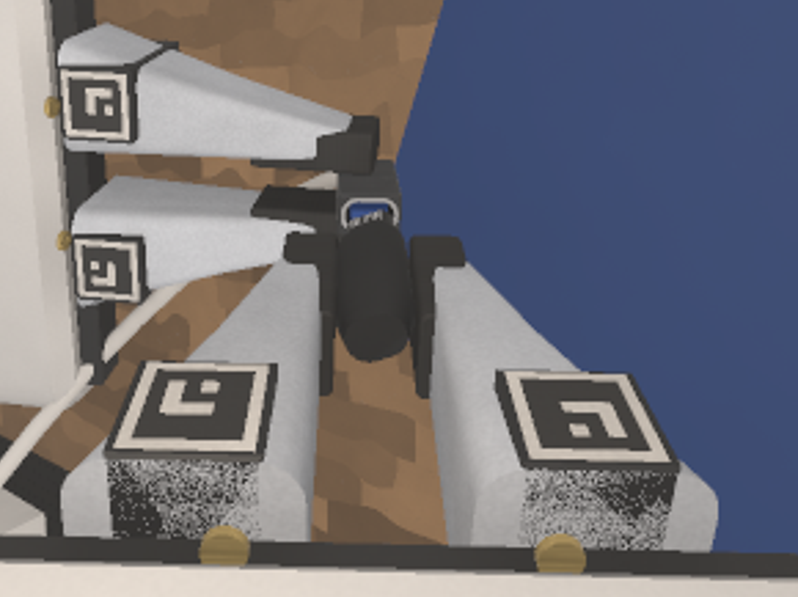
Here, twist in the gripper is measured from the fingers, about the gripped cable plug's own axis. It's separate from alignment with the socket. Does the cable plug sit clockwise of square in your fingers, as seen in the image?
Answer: No
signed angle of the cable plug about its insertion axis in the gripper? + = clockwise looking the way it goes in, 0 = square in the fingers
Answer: -22°
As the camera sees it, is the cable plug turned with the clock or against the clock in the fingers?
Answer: against
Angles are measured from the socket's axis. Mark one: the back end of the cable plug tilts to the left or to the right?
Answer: left
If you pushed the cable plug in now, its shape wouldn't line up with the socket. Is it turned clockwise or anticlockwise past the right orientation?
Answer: It's turned anticlockwise past it.
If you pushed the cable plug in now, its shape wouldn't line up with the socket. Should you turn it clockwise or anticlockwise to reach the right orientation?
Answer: Turn it clockwise.
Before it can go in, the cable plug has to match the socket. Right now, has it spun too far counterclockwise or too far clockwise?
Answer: counterclockwise
